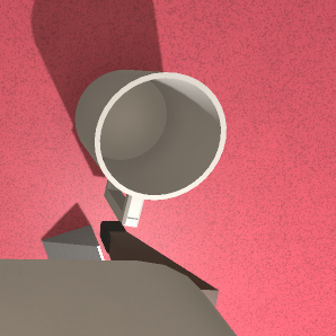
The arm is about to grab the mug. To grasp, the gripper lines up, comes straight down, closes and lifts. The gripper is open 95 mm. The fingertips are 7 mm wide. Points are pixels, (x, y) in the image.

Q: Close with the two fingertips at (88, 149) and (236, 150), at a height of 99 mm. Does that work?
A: No.
